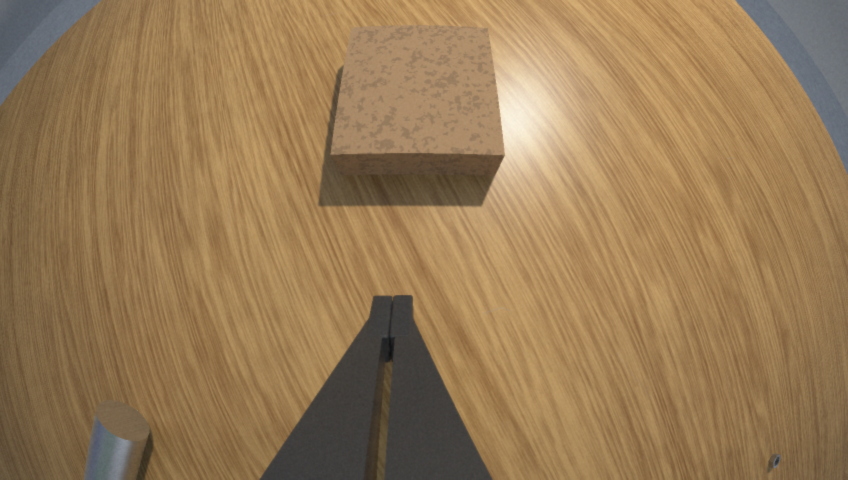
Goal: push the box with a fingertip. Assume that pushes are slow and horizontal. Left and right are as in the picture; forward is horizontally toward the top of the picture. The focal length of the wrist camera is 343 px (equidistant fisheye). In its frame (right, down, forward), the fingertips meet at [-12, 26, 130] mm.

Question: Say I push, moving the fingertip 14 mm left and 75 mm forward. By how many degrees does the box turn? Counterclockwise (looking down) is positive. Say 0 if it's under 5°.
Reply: -12

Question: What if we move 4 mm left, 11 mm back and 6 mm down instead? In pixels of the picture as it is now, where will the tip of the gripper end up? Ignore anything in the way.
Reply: [384, 334]

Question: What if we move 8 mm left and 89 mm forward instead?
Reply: [382, 111]
